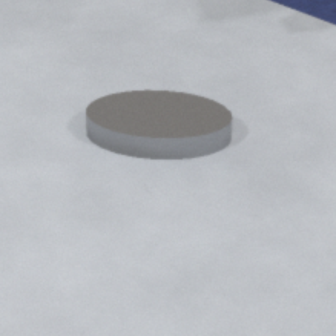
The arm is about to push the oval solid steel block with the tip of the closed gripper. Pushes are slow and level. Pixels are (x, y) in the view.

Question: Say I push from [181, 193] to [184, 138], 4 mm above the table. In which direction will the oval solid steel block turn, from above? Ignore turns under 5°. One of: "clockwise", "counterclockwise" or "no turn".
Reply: counterclockwise
